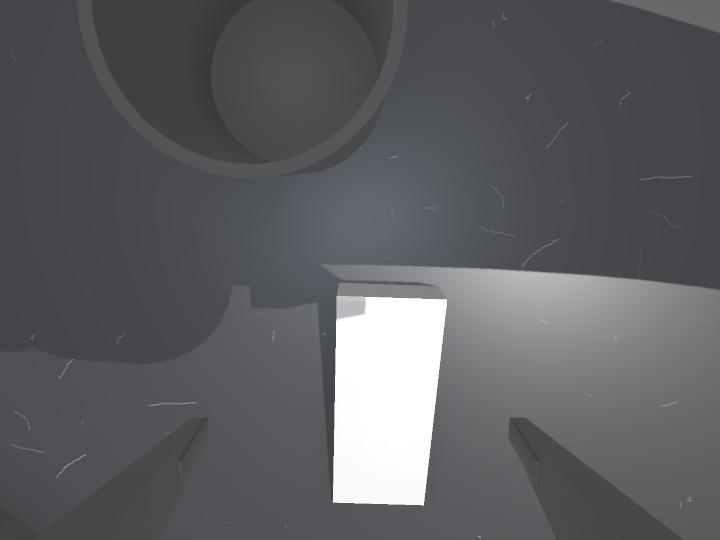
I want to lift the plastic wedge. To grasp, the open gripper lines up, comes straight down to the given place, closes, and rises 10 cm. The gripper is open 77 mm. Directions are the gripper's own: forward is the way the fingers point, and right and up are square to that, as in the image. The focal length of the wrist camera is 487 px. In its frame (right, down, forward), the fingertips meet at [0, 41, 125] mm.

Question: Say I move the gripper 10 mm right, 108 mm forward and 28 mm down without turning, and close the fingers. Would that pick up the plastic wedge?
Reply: Yes

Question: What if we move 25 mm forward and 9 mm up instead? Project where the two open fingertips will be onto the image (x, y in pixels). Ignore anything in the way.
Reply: [232, 355] and [485, 355]

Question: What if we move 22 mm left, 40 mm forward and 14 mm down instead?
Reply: [183, 403] and [408, 403]

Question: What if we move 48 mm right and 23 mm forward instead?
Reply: [389, 387] and [642, 387]

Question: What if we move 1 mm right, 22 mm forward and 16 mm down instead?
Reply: [236, 436] and [486, 436]
